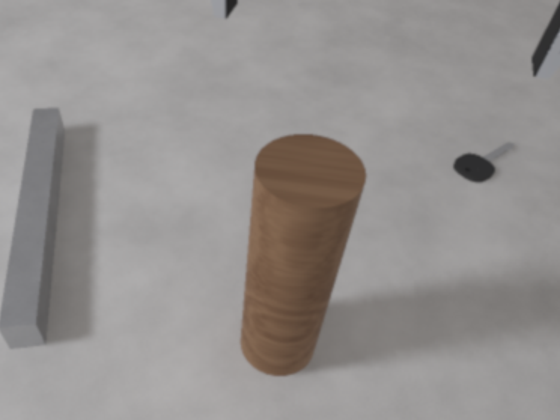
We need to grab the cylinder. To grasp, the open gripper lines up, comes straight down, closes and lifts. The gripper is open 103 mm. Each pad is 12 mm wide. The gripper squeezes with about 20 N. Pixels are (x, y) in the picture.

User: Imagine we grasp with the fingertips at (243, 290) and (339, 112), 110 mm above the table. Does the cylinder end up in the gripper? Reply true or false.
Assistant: true
